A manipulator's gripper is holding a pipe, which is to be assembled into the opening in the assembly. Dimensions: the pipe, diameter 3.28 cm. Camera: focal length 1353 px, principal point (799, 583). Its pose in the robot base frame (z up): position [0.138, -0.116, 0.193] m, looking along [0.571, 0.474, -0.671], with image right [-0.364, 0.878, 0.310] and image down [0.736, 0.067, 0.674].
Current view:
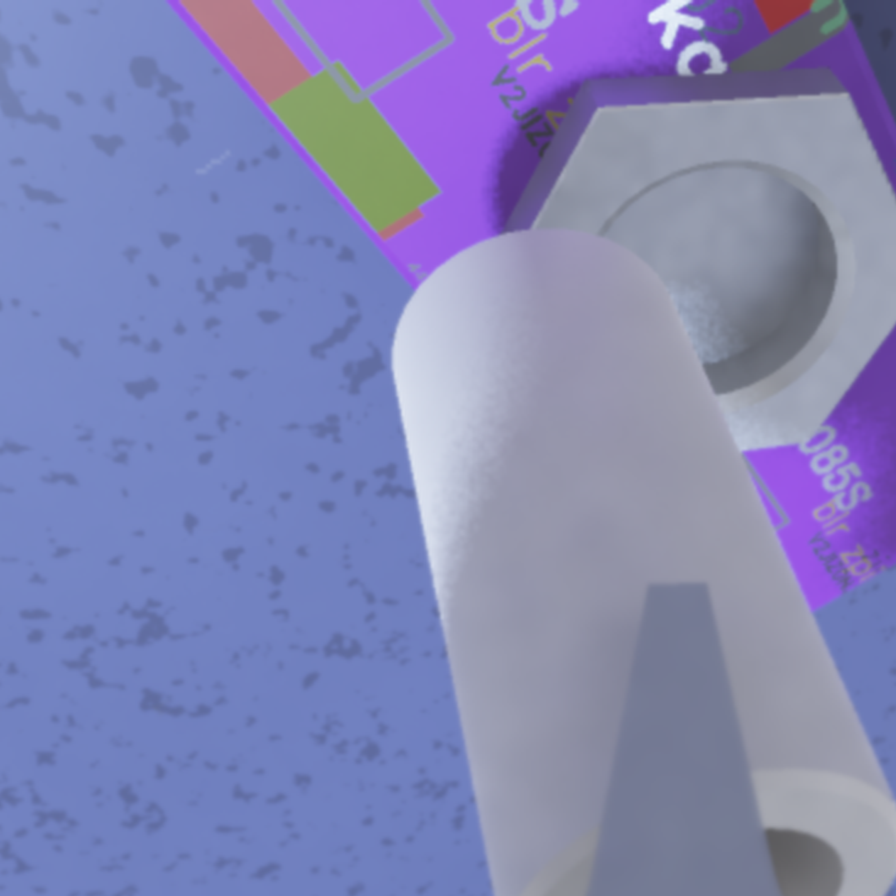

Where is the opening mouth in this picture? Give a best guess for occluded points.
(717, 297)
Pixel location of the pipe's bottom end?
(540, 355)
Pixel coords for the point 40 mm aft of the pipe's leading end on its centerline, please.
(618, 600)
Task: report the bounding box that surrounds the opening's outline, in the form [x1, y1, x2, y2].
[588, 175, 841, 405]
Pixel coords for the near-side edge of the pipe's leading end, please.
(483, 241)
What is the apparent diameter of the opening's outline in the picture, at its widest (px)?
264 px
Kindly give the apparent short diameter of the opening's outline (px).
218 px
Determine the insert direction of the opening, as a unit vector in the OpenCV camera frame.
[-0.31, -0.67, 0.67]
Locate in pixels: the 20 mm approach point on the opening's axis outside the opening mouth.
(759, 379)
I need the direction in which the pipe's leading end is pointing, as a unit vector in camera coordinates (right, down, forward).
[-0.31, -0.70, 0.65]
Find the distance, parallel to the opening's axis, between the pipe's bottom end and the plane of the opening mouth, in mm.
25.7 mm
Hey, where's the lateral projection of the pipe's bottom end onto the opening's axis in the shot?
(772, 405)
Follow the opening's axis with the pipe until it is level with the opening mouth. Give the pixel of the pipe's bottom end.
(504, 242)
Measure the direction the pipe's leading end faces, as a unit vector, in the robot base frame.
[-0.03, -0.01, -1.00]
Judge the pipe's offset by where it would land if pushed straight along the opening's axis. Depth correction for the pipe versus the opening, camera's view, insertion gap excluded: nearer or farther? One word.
farther
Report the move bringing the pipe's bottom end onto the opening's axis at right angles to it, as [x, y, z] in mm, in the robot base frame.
[2.2, 30.8, 0.0]
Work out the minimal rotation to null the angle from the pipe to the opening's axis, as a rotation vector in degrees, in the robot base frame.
[1, -2, 0]
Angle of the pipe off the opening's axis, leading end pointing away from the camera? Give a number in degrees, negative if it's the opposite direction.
-2
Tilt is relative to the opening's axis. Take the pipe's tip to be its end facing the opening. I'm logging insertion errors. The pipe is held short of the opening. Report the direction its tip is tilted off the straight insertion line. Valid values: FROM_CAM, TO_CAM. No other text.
TO_CAM
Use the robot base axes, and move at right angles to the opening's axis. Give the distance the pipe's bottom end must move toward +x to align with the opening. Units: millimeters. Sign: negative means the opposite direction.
2.2
